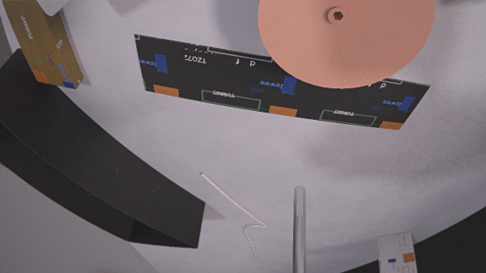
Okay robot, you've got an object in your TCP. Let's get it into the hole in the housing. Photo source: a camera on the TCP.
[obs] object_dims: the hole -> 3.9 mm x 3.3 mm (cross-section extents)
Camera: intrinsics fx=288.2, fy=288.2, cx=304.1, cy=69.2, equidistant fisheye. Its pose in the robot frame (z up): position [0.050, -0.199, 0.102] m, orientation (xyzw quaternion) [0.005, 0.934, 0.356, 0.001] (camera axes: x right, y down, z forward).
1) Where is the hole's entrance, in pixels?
[337, 16]
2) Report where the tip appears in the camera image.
[299, 188]
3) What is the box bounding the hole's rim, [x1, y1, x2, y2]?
[332, 11, 343, 20]
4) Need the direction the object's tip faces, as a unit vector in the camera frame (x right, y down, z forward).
[0.00, -0.59, 0.81]
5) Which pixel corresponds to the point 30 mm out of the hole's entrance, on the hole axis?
[348, 78]
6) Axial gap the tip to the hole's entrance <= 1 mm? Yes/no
No
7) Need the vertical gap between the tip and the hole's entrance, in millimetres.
44.7 mm
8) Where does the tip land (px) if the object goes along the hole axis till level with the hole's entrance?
[300, 83]
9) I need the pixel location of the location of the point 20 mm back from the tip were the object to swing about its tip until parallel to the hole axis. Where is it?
[299, 252]
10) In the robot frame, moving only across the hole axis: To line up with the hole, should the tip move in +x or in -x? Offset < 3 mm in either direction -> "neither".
-x
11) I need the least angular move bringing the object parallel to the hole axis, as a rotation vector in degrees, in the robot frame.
[-6, 0, 0]
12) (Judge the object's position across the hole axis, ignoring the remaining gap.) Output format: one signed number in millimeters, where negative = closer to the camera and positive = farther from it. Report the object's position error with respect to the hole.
30.1
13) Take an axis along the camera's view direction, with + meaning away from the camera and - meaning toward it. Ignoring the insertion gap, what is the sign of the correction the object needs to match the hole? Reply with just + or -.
-
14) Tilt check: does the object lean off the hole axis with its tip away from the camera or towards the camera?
Away
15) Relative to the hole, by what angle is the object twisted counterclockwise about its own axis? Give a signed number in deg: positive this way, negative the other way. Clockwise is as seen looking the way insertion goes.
-2
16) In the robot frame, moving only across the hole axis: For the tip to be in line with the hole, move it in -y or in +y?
-y
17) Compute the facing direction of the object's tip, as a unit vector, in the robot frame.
[0.00, 0.10, -1.00]
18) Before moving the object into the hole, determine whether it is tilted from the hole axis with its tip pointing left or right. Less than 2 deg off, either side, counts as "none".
none
